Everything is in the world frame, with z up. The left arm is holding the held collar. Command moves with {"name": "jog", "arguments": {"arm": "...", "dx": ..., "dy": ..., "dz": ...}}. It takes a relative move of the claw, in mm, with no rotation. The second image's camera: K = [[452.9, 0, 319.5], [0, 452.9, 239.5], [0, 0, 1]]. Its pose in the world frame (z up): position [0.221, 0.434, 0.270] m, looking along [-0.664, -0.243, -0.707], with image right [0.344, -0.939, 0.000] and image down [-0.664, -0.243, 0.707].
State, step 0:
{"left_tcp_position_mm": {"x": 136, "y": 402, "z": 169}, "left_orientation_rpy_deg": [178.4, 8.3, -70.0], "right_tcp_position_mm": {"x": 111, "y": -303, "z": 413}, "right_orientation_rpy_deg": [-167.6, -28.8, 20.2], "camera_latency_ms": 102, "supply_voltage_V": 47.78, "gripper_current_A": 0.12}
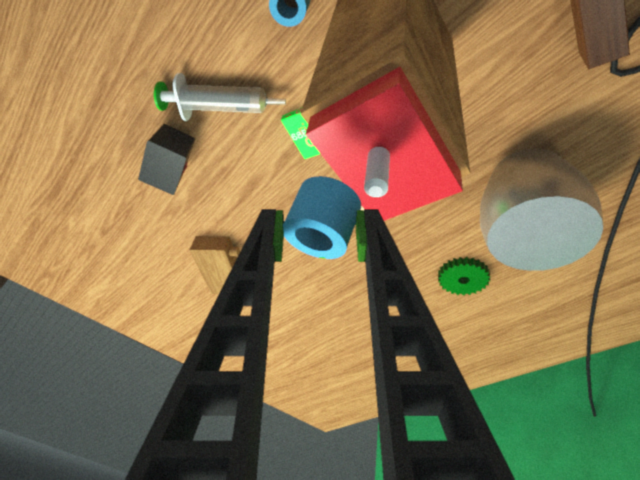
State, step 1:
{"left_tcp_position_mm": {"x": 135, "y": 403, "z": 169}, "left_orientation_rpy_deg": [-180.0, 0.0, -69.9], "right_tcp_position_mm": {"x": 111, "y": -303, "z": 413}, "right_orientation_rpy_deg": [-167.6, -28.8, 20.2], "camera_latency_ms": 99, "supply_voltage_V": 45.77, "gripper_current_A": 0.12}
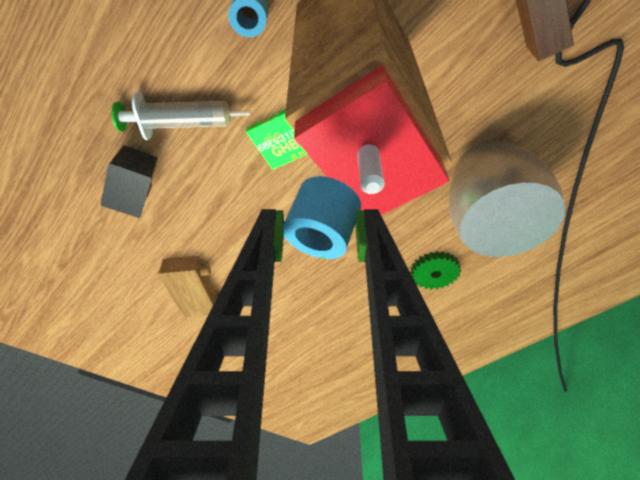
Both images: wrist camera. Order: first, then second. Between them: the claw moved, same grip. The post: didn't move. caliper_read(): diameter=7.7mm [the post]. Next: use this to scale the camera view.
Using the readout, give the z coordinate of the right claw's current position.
413 mm

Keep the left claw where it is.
{"name": "jog", "arguments": {"arm": "left", "dx": 0, "dy": 0, "dz": 0}}

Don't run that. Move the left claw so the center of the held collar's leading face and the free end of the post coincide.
{"name": "jog", "arguments": {"arm": "left", "dx": 4, "dy": -13, "dz": -6}}
